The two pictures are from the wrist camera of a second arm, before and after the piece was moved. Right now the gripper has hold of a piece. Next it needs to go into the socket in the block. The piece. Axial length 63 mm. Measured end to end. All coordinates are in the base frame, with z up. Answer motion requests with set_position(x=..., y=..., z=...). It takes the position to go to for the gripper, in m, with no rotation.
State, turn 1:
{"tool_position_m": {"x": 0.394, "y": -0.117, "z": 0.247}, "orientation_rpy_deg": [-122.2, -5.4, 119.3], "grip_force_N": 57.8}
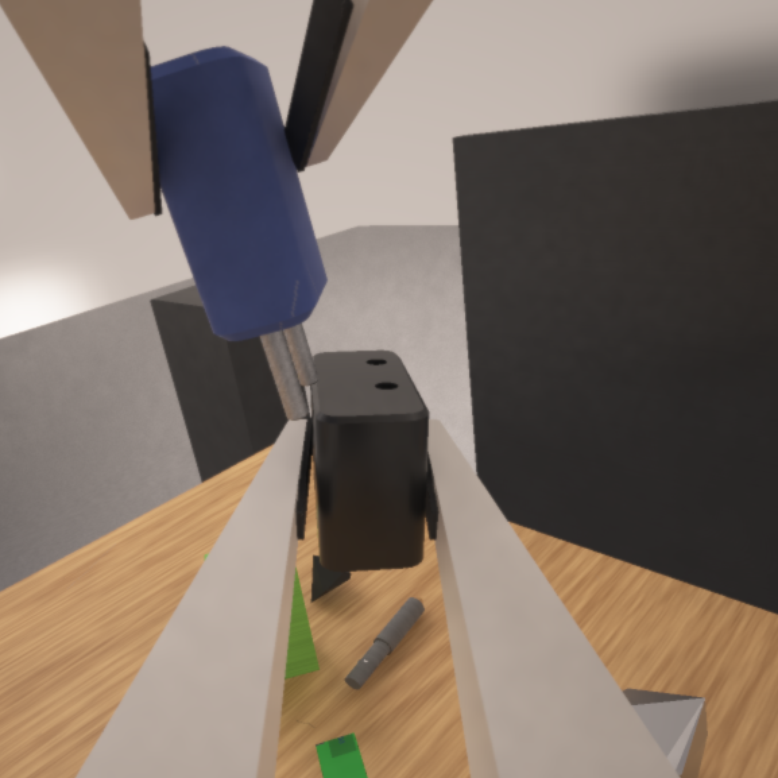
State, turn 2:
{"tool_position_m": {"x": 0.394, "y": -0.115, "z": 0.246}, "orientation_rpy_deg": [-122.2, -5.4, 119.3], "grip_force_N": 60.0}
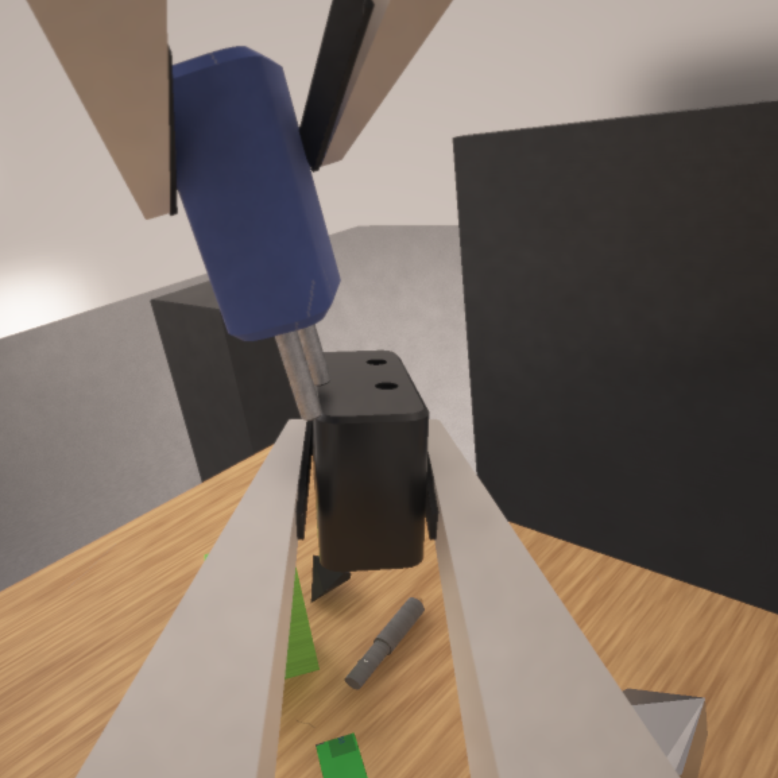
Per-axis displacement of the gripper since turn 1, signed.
{"x": 0.000, "y": 0.002, "z": -0.001}
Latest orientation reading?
[-122.2, -5.4, 119.3]
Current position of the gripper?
{"x": 0.394, "y": -0.115, "z": 0.246}
